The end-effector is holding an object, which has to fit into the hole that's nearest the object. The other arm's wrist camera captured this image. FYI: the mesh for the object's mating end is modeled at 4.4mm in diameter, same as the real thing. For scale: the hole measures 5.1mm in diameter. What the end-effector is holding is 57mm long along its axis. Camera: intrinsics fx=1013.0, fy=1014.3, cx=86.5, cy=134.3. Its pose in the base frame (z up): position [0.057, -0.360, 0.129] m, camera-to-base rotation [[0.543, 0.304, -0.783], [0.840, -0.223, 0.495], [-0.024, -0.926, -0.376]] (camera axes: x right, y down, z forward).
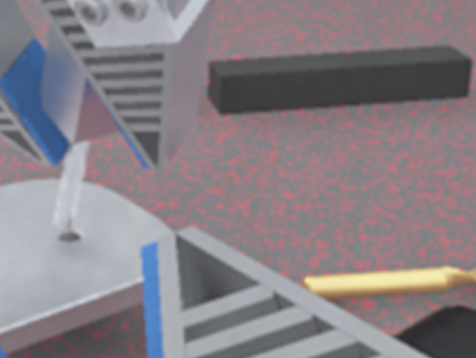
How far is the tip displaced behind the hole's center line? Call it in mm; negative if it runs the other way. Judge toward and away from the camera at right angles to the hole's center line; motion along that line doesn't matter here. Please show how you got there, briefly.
Tip at (62, 230), hole at (70, 235)
Gap along the axis ≈ 1.2 mm
Pushed straight in, it lands at (62, 235)
Its miss has a component of 0.5 px away from the viewer
Scale that way ≈ 2.11 px/mm
Offset = 0.5 / 2.11 = 0.2 mm
Final answer: 0.2
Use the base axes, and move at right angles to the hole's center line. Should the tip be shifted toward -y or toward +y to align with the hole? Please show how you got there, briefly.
Move to the right ≈ 1.8 mm, along [0.51, 0.86, 0.00]
Move away from the viewer ≈ -0.2 mm, along [-0.86, 0.51, 0.00]
y: 1.8 × 0.86 + -0.2 × 0.51 = 1.4 mm
Final answer: +y
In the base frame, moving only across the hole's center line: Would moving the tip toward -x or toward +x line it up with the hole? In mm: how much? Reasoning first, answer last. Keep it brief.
Move to the right ≈ 1.8 mm, along [0.51, 0.86, 0.00]
Move away from the viewer ≈ -0.2 mm, along [-0.86, 0.51, 0.00]
x: 1.8 × 0.51 + -0.2 × -0.86 = 1.1 mm
Final answer: +x, 1.1 mm
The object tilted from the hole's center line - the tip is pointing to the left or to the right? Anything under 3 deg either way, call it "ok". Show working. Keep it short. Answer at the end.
Tip at (62, 230)
30 mm back along its center line: (82, 127)
If it were straight, that would be at (57, 103)
The difference has a component of 23.7 px to the right
At about 4.85 px/mm, that's 23.7 / 4.85 = 4.9 mm
Its rear end leans asin(4.9 / 30) = 9° that way, so its tip points to the left
Final answer: Left
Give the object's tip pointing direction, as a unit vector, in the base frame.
[-0.35, 0.02, -0.94]
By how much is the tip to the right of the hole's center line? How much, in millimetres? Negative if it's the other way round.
-1.8
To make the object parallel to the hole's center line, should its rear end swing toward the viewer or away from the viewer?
Away
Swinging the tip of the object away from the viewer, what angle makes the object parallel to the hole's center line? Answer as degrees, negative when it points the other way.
-18
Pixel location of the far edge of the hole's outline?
(69, 230)
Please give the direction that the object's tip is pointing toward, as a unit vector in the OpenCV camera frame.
[-0.15, 0.76, 0.64]
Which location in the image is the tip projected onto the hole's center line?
(70, 231)
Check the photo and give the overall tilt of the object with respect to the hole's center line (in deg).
21 deg
